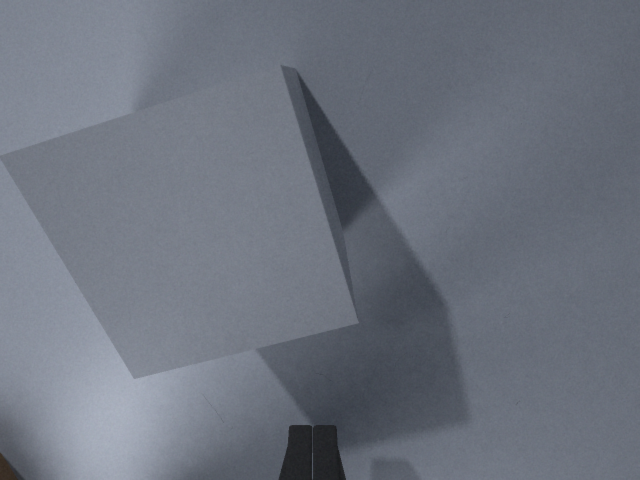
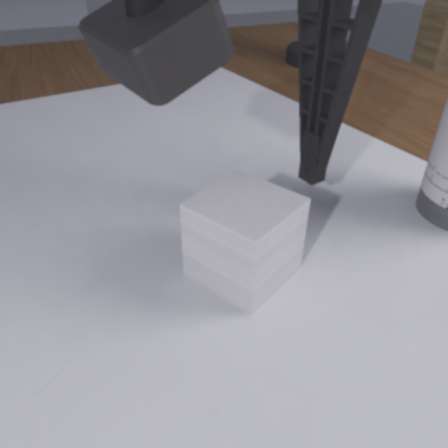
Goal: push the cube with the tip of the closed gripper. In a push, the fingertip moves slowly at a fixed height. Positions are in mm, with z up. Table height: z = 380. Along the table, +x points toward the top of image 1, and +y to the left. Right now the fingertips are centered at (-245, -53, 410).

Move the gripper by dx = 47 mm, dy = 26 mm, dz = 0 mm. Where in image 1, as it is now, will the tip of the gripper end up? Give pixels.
(198, 293)

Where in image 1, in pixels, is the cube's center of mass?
(224, 205)

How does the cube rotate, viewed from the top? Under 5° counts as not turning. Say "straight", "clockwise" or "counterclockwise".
clockwise

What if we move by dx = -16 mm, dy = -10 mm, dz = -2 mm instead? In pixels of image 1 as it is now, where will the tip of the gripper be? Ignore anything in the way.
(348, 471)

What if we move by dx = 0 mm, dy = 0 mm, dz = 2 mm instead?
(312, 445)
